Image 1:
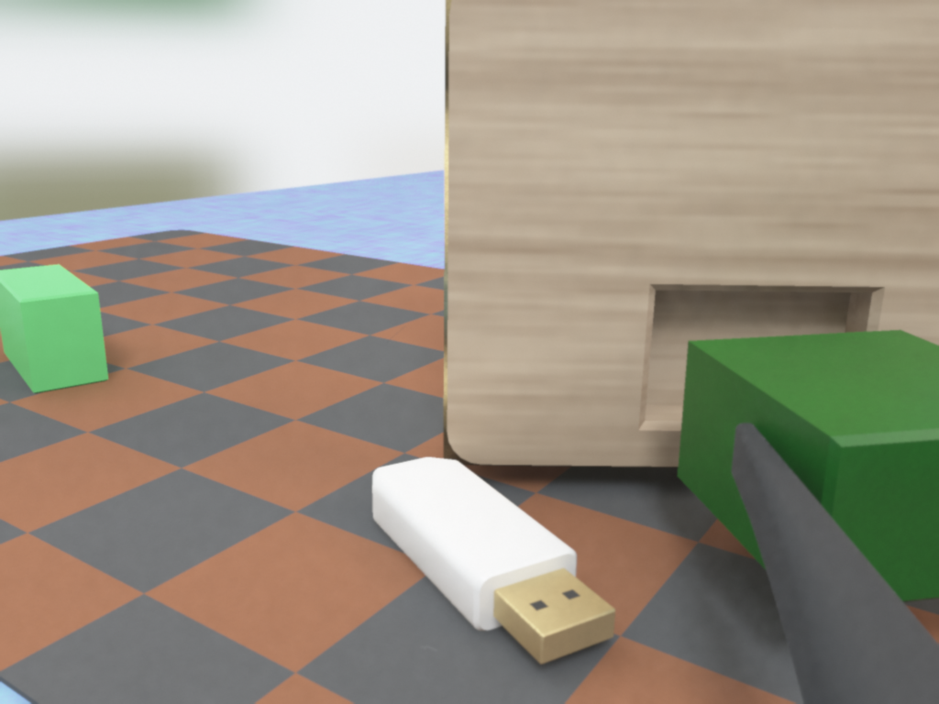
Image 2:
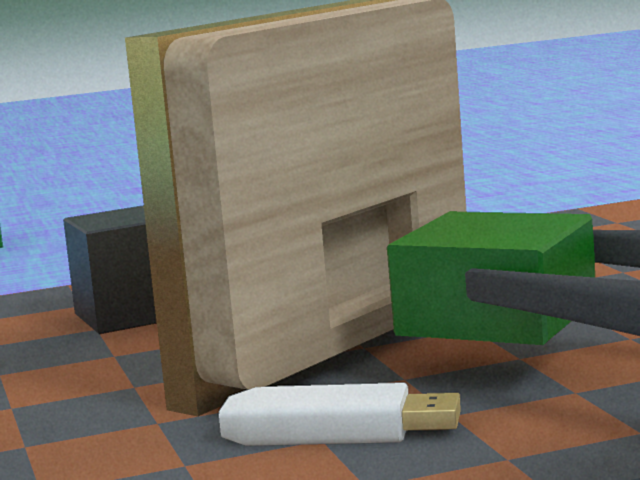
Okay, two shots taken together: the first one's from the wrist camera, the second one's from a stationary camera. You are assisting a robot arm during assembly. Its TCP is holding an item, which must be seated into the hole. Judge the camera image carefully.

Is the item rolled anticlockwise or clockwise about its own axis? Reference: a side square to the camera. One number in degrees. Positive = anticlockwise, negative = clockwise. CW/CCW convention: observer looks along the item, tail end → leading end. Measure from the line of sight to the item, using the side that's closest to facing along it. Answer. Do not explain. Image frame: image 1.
34

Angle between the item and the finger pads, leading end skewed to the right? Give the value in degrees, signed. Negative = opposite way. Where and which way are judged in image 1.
-10

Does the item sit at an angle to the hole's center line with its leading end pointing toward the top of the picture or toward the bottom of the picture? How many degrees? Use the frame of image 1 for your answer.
0°

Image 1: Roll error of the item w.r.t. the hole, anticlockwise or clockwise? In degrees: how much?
anticlockwise, 1°

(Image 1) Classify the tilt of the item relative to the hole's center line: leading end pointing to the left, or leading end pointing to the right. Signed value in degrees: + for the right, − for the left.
-10

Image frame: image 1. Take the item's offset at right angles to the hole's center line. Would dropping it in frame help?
No

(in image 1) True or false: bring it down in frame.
False

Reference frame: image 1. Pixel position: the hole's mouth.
x=758, y=360

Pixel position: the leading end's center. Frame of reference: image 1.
x=785, y=401

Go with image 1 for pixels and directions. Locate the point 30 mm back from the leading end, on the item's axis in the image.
x=907, y=481

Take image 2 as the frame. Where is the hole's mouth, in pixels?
x=374, y=257

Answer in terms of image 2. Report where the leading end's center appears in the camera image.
x=420, y=271

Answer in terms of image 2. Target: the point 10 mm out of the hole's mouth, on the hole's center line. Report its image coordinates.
x=406, y=260

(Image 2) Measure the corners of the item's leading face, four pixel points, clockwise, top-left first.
x=386, y=247, x=445, y=215, x=451, y=292, x=393, y=330

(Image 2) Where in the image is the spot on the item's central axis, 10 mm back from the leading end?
x=456, y=272

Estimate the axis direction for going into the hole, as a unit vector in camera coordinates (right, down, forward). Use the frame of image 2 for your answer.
[-0.77, -0.07, 0.63]

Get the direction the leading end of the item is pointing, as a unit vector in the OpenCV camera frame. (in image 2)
[-0.87, -0.03, 0.49]

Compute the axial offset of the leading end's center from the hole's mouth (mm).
14.1 mm

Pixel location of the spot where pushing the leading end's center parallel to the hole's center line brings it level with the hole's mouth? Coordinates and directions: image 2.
x=375, y=266

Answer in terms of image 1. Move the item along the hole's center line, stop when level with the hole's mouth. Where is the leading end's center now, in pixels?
x=757, y=373
